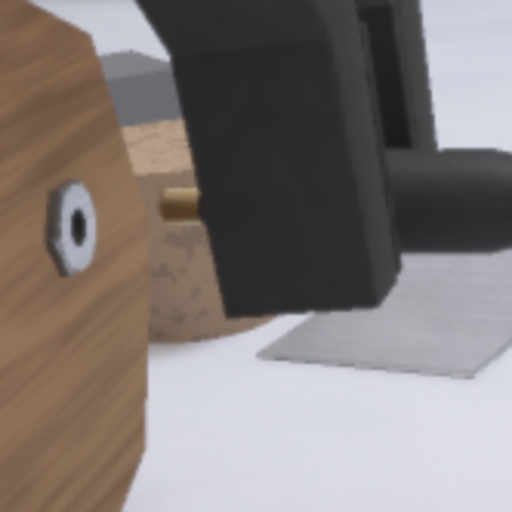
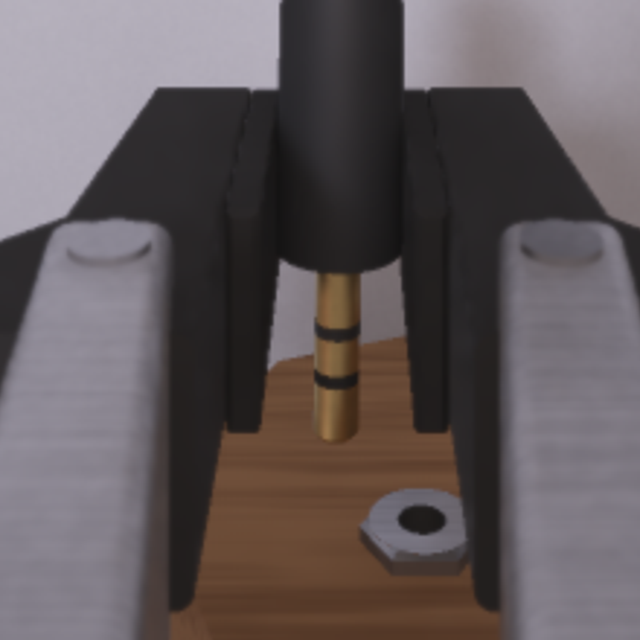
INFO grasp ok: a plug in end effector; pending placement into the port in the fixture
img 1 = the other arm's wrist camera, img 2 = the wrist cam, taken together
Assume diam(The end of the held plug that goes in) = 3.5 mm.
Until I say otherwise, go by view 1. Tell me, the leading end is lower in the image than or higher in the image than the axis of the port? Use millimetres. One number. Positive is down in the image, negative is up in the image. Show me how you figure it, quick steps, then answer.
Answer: Leading end at (163, 206), port at (78, 227)
Gap along the axis ≈ 6.3 mm
Pushed straight in, it lands at (103, 208)
Its miss has a component of 19.1 px up in the image
Scale that way ≈ 10.37 px/mm
Offset = 19.1 / 10.37 = 1.8 mm
Answer: -1.8
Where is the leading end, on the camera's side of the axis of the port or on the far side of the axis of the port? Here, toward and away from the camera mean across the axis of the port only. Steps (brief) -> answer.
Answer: View 1: leading end at (163, 206), port at (78, 227)
View 2: leading end at (335, 435), port at (422, 520)
Let g be the gap along the axis, d the offset away from view 1's camera, and s the offset downward in view 1
s ≈ -1.8 mm
In view 1 it looks 8.3 mm out along the axis: 0.92 g + 0.4 d = 8.3
In view 2 it looks -6.6 mm across the axis (right is positive): -0.98 d + 0.21 s = -6.6
Solving: g = 6.3 mm, d = 6.3 mm
Answer: far side
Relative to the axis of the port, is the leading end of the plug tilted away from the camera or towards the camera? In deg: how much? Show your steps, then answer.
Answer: Leading end at (163, 206)
30 mm back along its center line: (465, 201)
If it were straight, that would be at (466, 201)
The difference has a component of 1.0 px towards the camera
At about 2.11 px/mm, that's 1.0 / 2.11 = 0.5 mm
Its tail end leans asin(0.5 / 30) = 1° that way, so its leading end points away from the camera
Answer: 1° away
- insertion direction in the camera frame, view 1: [-0.96, -0.01, 0.27]
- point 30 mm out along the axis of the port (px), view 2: (420, 118)
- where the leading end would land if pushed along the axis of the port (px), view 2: (335, 520)
